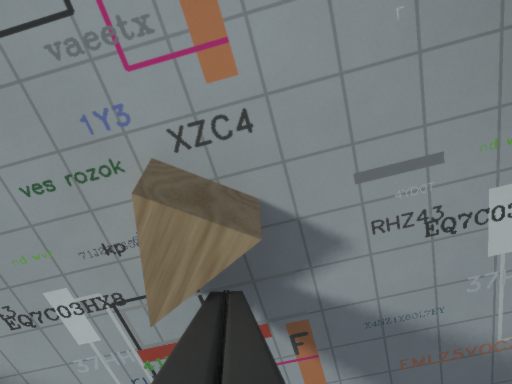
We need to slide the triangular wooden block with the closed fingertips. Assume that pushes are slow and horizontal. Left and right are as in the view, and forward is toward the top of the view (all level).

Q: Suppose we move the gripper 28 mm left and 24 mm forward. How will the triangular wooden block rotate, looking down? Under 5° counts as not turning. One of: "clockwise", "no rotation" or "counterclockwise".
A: clockwise
